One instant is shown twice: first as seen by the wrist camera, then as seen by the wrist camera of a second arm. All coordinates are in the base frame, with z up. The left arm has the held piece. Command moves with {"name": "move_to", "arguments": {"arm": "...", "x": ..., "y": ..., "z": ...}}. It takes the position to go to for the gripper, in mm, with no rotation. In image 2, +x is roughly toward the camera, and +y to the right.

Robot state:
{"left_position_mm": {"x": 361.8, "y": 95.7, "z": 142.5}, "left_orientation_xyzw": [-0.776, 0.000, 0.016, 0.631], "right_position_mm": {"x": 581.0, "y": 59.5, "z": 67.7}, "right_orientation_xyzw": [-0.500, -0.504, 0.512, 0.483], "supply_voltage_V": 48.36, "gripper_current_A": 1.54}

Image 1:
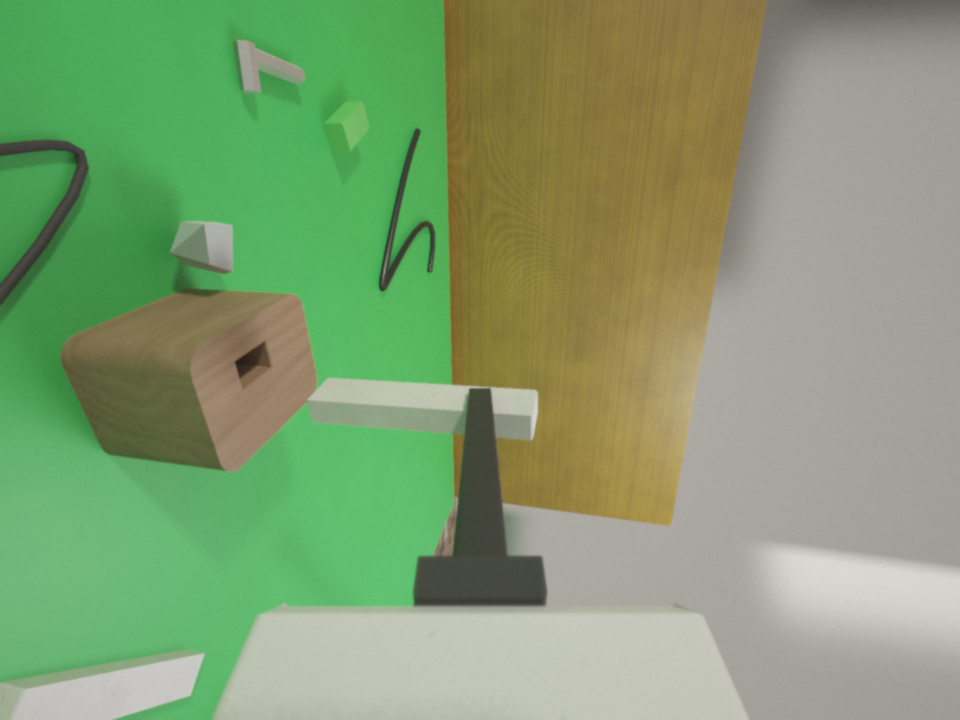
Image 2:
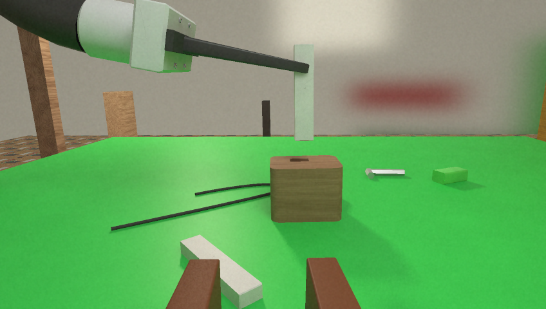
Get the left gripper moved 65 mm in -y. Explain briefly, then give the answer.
Now at {"x": 361.8, "y": 95.7, "z": 142.5}
Move by {"x": 0.0, "y": -65.0, "z": 0.0}
x: 361.8 + 0.0 = 361.8
y: 95.7 - 65.0 = 30.7
z: 142.5 + 0.0 = 142.5
Answer: {"name": "move_to", "arguments": {"arm": "left", "x": 361.8, "y": 30.7, "z": 142.5}}
